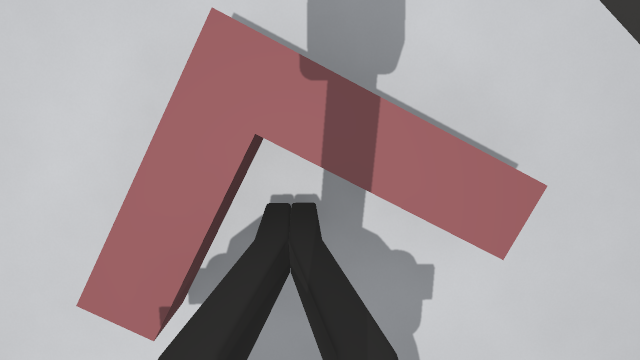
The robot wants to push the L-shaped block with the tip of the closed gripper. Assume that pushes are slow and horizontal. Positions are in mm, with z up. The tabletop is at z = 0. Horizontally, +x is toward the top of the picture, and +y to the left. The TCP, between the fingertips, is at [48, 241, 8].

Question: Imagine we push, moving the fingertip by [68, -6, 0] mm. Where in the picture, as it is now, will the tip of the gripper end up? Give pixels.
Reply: [304, 45]

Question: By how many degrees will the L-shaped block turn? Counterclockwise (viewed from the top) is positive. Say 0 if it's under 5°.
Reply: 22
